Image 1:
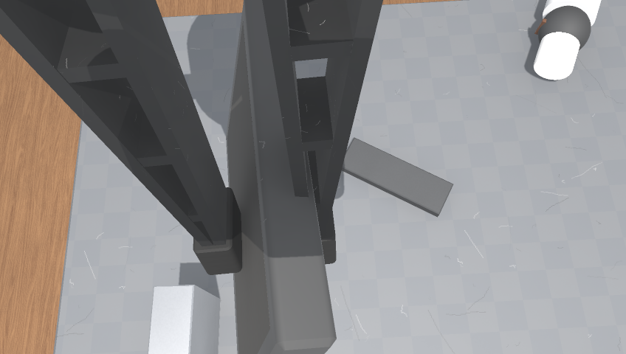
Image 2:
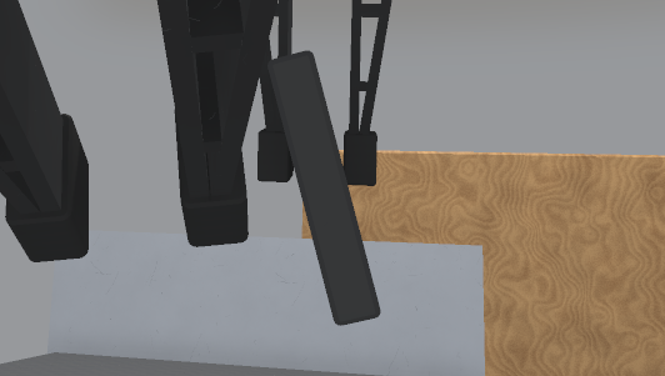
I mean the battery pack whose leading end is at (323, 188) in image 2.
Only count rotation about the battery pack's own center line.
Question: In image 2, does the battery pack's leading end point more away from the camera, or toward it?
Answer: toward

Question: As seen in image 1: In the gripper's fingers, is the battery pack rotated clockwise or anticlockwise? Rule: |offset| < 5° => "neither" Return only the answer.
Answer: clockwise
